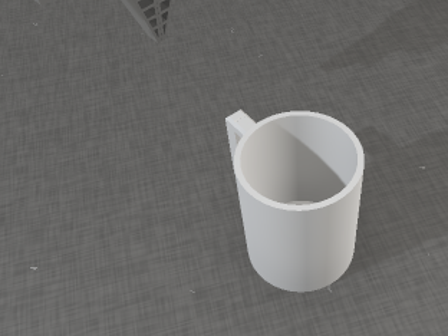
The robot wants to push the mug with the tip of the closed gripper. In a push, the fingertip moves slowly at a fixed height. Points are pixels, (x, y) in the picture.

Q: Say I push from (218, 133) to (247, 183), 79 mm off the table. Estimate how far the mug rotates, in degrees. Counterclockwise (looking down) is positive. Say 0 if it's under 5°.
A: 28

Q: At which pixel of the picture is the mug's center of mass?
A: (293, 203)
